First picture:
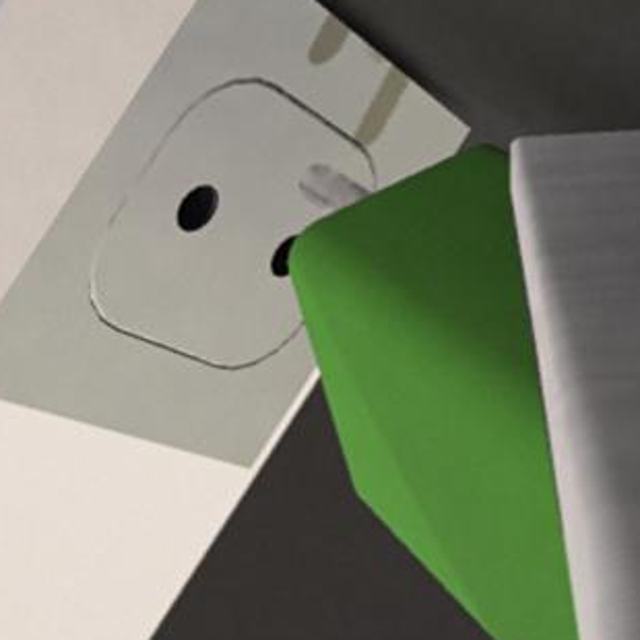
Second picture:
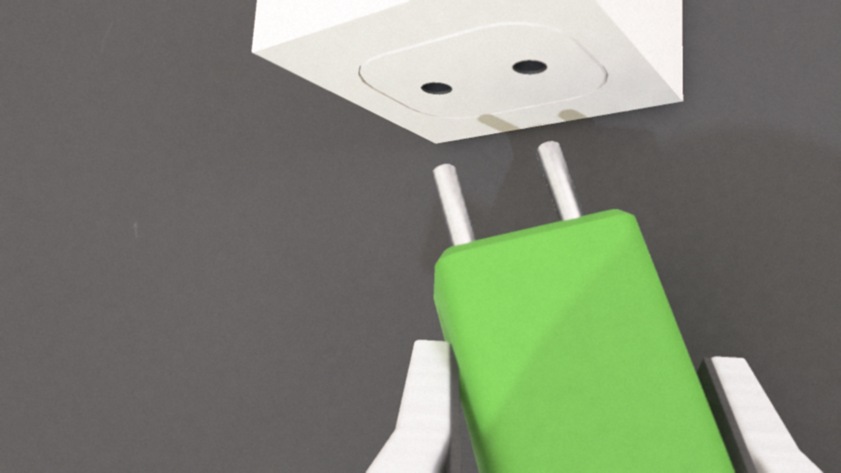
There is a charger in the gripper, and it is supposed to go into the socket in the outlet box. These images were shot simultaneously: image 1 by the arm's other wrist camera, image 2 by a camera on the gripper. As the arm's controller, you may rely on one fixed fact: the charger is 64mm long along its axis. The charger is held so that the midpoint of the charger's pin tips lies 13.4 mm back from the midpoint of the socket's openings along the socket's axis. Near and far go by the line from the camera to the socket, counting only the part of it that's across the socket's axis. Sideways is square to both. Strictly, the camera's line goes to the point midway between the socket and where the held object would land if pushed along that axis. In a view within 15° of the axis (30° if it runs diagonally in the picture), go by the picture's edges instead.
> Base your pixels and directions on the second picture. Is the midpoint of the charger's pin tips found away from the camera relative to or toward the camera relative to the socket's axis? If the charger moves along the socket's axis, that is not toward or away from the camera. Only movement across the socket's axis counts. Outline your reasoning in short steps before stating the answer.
The second picture: tip at (495, 157), socket at (481, 78)
The first picture: tip at (337, 256), socket at (245, 233)
Let g be the gap along the axis, d the offset away from the second picture's camera, and s the offset to the right in the second picture
s ≈ 3.0 mm
In the second picture it looks 13.5 mm out along the axis: 0.92 g + 0.4 d - 0.01 s = 13.5
In the first picture it looks -3.9 mm across the axis (down is positive): -0.9 d - 0.44 s = -3.9
Solving: g = 13.5 mm, d = 2.9 mm
Answer: Away
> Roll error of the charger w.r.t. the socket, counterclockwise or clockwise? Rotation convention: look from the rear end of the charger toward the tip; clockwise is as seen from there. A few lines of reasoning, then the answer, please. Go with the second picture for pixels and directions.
Across its tip, its midline runs from (431, 171) to (558, 143)
Matched to the socket, that would run from (443, 186) to (552, 126)
So it's rolled about 37° clockwise
Answer: Clockwise
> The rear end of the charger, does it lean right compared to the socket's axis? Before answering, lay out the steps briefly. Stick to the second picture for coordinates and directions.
Tip at (495, 157)
50 mm back along its center line: (586, 444)
If it were straight, that would be at (483, 452)
The difference has a component of 98.1 px right
At about 6.46 px/mm, that's 98.1 / 6.46 = 15.2 mm
Its rear end leans asin(15.2 / 50) = 18° that way, so its tip points left
Answer: Yes
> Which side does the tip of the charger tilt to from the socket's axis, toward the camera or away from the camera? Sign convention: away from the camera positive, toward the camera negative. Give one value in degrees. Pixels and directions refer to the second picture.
11
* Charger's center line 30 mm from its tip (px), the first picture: (490, 371)
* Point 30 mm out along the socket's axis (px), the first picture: (430, 370)
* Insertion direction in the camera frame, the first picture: [-0.65, -0.41, 0.64]
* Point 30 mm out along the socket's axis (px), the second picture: (473, 246)
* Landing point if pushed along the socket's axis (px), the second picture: (497, 85)
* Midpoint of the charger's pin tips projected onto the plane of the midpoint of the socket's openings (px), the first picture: (259, 201)
